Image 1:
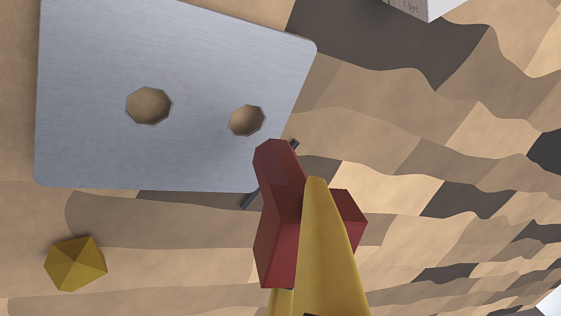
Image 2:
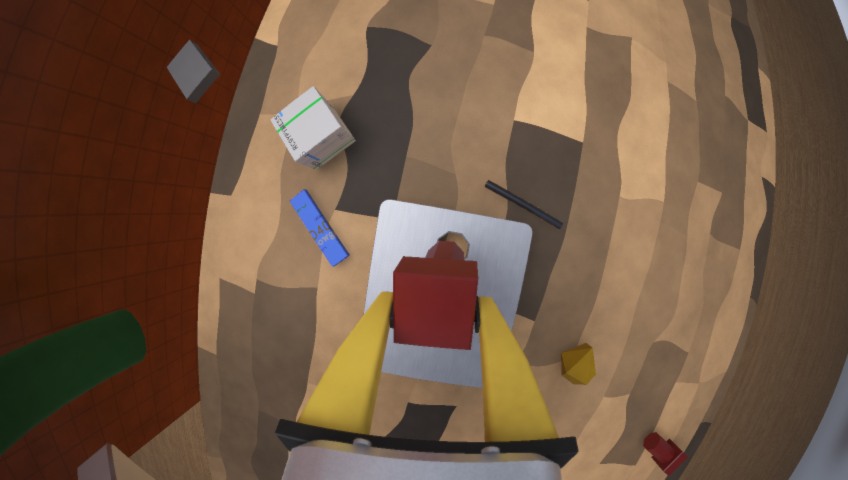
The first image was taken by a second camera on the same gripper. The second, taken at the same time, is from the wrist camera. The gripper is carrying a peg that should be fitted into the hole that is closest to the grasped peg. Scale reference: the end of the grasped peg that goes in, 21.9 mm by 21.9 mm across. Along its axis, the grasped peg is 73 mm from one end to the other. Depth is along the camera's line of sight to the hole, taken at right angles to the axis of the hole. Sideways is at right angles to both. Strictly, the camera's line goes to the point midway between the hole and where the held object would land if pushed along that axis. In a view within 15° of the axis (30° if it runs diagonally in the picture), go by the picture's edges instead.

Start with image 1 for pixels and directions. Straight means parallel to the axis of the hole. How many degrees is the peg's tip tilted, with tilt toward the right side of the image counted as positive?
5°

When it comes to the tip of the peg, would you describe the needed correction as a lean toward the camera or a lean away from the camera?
Toward

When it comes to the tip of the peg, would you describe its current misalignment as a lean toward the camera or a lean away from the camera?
Away

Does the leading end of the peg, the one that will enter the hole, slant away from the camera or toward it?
away

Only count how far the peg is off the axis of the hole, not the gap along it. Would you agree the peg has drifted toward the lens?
Yes

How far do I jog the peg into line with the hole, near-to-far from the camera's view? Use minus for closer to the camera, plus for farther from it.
+6.5 mm
